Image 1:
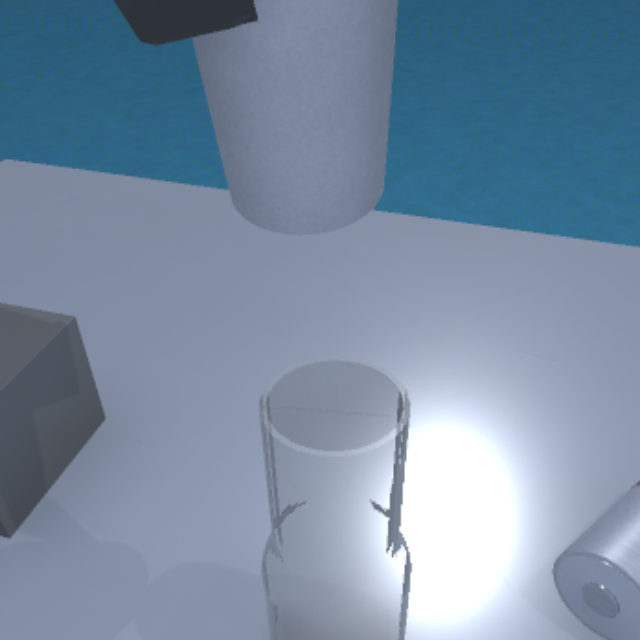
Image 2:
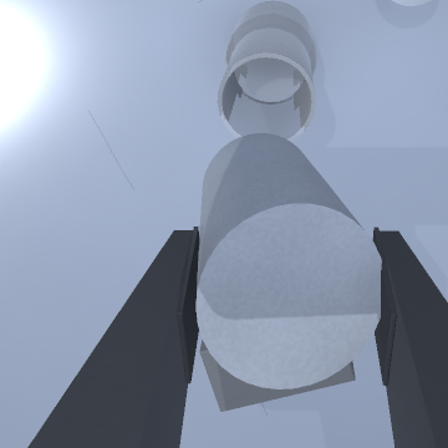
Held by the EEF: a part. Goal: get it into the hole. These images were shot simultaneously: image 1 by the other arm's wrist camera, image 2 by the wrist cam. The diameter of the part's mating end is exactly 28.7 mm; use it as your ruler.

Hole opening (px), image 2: (266, 101)
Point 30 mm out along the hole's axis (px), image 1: (333, 281)
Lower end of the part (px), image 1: (306, 184)
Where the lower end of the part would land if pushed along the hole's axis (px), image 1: (314, 392)
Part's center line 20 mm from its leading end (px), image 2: (271, 228)
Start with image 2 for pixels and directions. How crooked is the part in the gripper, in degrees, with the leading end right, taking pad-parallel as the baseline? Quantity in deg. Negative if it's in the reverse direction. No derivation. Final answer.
-10.3
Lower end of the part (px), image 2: (258, 187)
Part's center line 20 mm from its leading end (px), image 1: (297, 71)
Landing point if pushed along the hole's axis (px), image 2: (265, 117)
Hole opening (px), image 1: (334, 402)
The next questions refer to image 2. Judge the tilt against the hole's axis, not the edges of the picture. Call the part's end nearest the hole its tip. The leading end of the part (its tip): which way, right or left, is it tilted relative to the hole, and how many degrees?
Left, 9.8°
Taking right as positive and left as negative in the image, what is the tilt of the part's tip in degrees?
-9.8°
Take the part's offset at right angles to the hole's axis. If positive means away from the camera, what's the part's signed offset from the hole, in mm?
+5.5 mm
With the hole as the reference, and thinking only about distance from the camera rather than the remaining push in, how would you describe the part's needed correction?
Closer to the camera
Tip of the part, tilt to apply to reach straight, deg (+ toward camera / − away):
5.8°
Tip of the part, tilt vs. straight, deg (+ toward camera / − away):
-5.8°
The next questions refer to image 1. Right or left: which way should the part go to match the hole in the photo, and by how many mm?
Right, 4.3 mm
